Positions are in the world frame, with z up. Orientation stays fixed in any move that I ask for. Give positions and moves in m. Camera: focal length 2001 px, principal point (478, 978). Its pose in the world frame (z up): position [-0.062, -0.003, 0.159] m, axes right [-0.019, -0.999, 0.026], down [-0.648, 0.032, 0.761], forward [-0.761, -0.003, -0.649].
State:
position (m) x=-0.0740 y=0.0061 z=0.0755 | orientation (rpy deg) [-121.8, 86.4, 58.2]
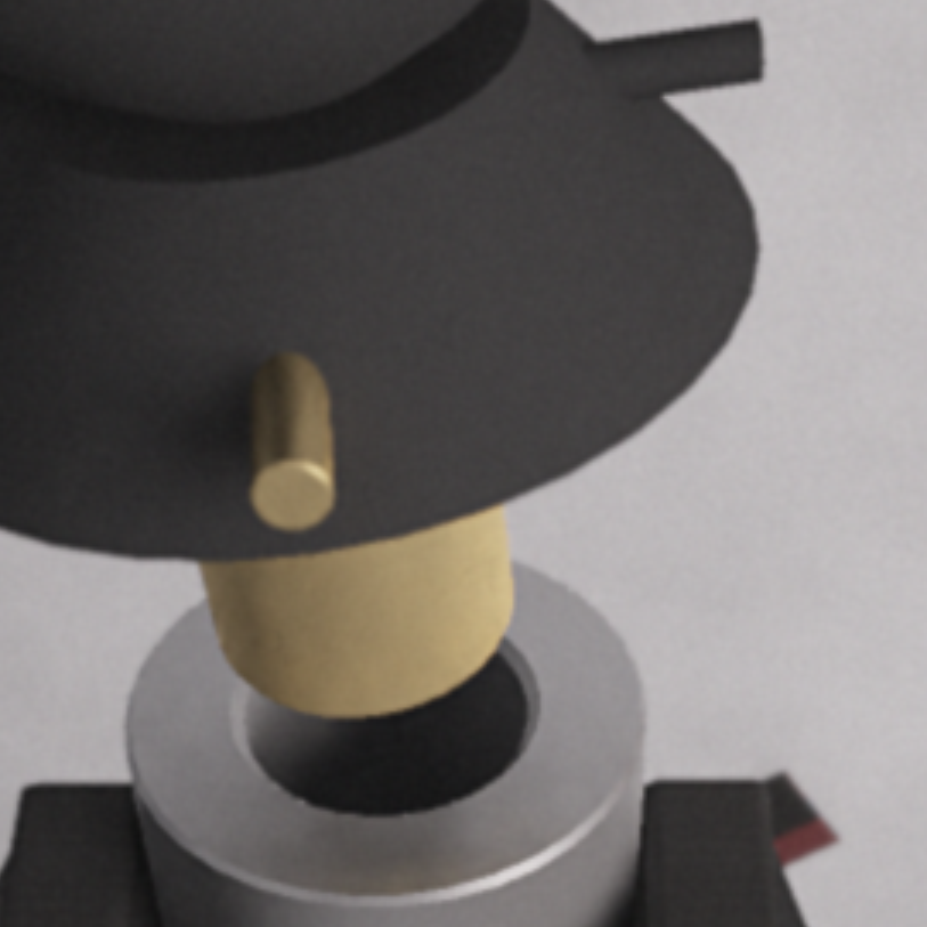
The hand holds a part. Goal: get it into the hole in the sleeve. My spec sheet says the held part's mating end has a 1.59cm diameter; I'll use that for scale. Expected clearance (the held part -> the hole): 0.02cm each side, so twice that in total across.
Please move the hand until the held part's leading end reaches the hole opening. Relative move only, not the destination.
x=-0.0080 y=-0.0005 z=-0.0023
